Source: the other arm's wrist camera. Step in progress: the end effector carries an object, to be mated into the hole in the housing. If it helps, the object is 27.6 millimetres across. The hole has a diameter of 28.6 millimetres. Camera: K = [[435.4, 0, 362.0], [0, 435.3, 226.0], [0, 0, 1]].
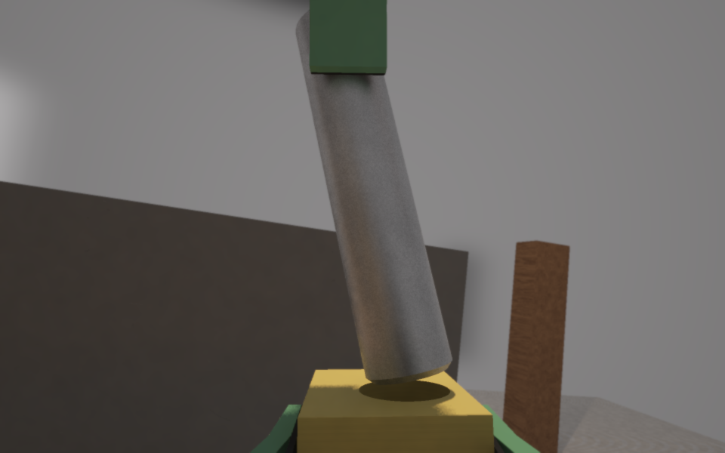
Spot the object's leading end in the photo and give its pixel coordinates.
(410, 374)
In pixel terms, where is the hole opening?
(404, 389)
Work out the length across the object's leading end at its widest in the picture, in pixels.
75
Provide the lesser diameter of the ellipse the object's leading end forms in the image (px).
13
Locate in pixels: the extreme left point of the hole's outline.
(359, 388)
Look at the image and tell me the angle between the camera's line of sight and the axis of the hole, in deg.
77
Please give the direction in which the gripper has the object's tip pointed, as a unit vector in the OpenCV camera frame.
[0.21, 0.96, -0.18]
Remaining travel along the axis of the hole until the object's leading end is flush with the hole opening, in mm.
4.8 mm
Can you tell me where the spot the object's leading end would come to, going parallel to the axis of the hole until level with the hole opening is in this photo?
(410, 390)
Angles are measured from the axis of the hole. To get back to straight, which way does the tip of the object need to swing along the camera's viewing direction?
Away from the camera
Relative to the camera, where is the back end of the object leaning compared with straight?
Away from the camera
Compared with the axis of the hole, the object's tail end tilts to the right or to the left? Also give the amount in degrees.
12° left
